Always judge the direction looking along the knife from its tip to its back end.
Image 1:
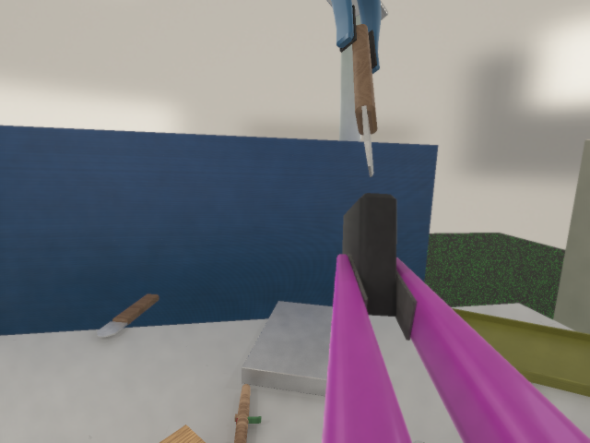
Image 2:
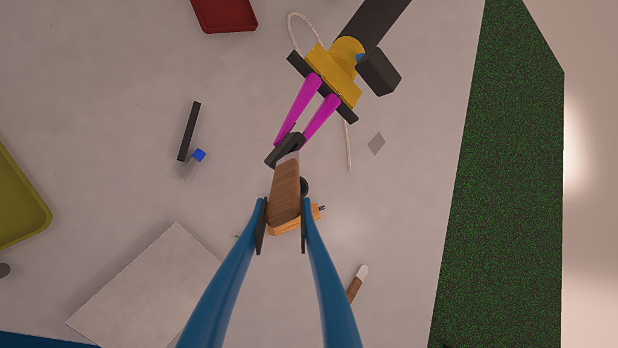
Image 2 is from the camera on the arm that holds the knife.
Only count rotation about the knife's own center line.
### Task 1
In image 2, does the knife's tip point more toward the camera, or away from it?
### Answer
away
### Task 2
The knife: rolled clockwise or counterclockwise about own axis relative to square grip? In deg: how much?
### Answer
28° clockwise
